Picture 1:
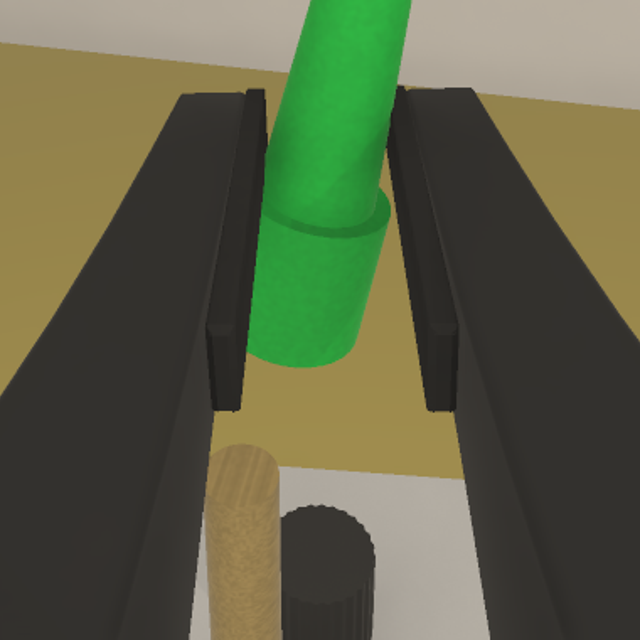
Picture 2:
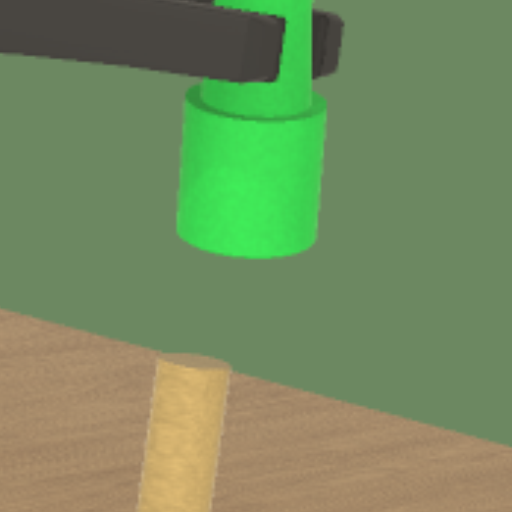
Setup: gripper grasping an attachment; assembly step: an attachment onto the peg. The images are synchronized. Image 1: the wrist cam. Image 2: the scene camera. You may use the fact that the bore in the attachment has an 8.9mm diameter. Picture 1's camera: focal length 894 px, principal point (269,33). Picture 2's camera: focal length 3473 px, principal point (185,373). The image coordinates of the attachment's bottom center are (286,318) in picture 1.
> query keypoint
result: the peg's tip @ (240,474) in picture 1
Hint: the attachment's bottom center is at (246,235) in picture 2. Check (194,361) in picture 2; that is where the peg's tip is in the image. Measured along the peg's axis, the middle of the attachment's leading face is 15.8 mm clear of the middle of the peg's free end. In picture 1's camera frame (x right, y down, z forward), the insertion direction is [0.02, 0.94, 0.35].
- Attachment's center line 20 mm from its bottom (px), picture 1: (325,152)
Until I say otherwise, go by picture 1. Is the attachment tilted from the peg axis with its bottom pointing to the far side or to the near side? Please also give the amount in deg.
0.7 deg to the far side
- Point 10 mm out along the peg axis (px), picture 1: (238,399)
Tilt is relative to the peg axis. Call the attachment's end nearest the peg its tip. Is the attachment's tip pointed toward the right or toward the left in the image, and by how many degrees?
Toward the left, 11.4°
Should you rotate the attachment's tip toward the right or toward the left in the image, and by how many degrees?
Toward the right, 11.4°
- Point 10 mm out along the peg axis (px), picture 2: (206,273)
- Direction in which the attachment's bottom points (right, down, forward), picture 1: [-0.18, 0.92, 0.35]
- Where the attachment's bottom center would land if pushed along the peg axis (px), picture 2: (225,376)
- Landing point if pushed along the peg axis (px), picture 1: (287,435)
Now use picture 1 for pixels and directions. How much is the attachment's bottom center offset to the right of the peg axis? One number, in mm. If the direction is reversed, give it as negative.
5.2
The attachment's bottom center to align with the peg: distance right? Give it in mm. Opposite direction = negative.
-5.2
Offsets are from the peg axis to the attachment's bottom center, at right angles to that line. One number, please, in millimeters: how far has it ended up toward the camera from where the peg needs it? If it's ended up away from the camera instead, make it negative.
-5.2 mm
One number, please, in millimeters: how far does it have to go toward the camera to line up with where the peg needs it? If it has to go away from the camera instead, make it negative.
+5.2 mm
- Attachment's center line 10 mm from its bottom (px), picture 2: (252,147)
